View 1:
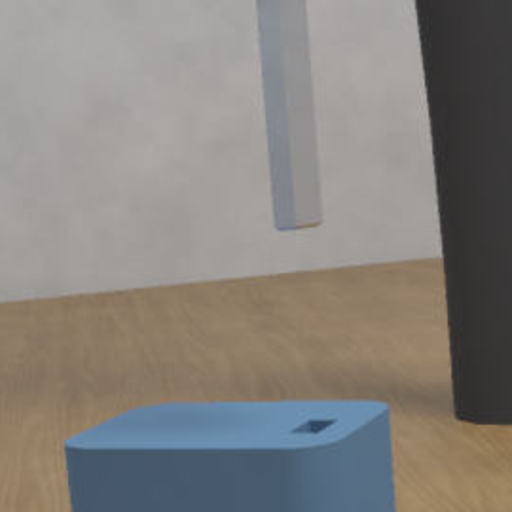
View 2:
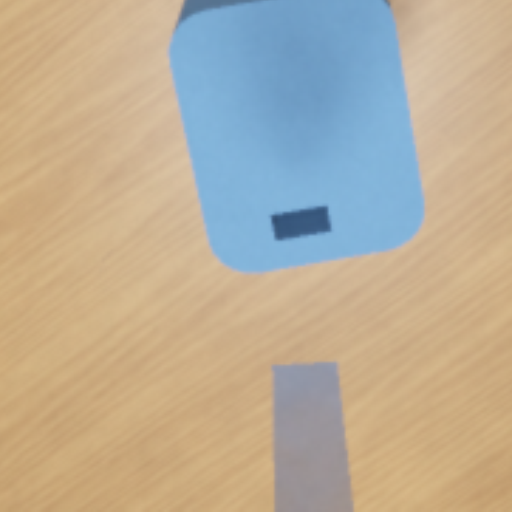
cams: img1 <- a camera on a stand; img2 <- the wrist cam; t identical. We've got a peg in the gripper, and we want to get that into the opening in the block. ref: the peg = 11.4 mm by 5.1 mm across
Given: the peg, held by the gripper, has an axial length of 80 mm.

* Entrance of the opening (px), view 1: (313, 426)
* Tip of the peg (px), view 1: (299, 228)
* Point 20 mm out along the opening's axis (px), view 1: (306, 333)
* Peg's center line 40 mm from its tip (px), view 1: (283, 31)
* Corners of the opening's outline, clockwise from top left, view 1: (288, 432), (309, 420), (338, 420), (318, 432)
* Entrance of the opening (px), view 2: (301, 223)
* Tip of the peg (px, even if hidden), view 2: (304, 372)
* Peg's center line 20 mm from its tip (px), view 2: (311, 474)
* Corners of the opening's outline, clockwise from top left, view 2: (270, 215), (327, 205), (331, 231), (275, 241)
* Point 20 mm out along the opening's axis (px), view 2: (302, 285)
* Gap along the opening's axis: 42 mm
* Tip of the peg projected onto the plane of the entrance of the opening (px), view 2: (302, 223)
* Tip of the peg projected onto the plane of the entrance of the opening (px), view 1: (314, 426)
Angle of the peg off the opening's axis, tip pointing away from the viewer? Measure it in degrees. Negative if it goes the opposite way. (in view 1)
-2
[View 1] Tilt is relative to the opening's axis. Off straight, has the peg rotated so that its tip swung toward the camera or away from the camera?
Toward the camera
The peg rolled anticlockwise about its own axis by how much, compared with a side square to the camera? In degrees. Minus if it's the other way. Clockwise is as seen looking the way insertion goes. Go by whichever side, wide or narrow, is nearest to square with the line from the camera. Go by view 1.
-29
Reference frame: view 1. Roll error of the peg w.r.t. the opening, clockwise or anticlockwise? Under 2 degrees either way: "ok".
Clockwise
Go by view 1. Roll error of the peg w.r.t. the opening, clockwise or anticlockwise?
Clockwise
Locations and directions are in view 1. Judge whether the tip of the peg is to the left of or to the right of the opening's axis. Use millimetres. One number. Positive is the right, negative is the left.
0
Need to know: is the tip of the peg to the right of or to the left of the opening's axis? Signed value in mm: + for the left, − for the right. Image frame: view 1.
0
